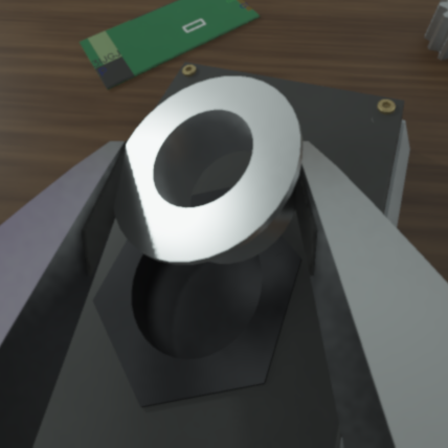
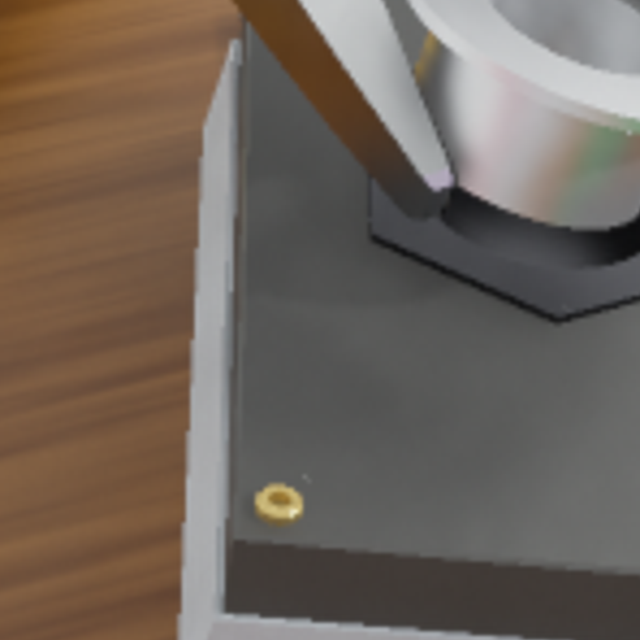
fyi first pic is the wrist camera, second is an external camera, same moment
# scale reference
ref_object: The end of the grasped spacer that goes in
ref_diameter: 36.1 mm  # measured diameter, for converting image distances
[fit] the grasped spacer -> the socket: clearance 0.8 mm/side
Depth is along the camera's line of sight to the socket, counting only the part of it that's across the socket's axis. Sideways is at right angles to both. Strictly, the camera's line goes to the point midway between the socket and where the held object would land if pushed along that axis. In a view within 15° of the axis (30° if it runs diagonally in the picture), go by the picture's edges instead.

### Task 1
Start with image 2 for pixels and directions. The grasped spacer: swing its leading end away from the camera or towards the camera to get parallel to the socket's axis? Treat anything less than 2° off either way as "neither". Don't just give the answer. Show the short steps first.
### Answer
If it were straight, the grasped spacer would be seen about 58° from end-on
It's seen about 65° from end-on
Its tail end leans 65 - 58 = 7° away from the camera, so its leading end points towards the camera
So: away
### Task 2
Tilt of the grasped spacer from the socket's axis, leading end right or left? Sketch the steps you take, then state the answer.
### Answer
Leading end at (523, 152)
20 mm back along its center line: (577, 24)
If it were straight, that would be at (552, 24)
The difference has a component of 25.0 px right
At about 7.53 px/mm, that's 25.0 / 7.53 = 3.3 mm
Its tail end leans asin(3.3 / 20) = 9° that way, so its leading end points left
So: left
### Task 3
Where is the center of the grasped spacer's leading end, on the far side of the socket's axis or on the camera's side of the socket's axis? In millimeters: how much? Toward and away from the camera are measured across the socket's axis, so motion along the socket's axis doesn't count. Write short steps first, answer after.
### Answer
Image 2: leading end at (523, 152), socket at (541, 192)
Image 1: leading end at (234, 193), socket at (195, 279)
Let g be the gap along the axis, d the offset away from image 2's camera, and s the offset to the right in image 2
s ≈ -3.8 mm
In image 2 it looks 4.7 mm out along the axis: 0.84 g + 0.55 d = 4.7
In image 1 it looks 20.7 mm across the axis (right is positive): -0.96 d - 0.27 s = 20.7
Solving: g = 19.0 mm, d = -20.5 mm
So: 20.5 mm to the camera's side
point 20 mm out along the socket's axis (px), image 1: (175, 252)
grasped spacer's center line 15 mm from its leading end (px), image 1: (211, 166)
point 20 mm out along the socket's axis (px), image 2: (568, 77)
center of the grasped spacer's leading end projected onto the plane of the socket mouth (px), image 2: (499, 264)
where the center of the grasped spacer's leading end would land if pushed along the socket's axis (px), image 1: (246, 224)
